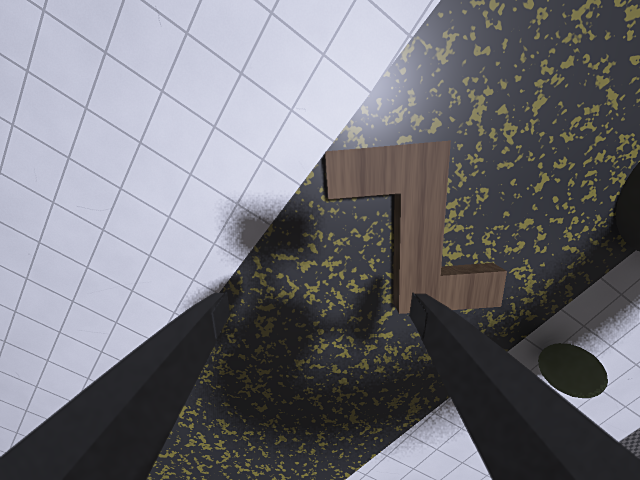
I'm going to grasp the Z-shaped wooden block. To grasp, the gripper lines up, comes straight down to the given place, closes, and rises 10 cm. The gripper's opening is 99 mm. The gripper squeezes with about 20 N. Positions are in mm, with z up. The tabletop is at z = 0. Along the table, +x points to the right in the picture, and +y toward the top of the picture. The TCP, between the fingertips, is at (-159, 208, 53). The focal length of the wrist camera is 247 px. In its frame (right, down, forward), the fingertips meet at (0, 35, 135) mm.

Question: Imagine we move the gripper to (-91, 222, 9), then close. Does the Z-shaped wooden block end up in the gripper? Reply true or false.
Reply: true
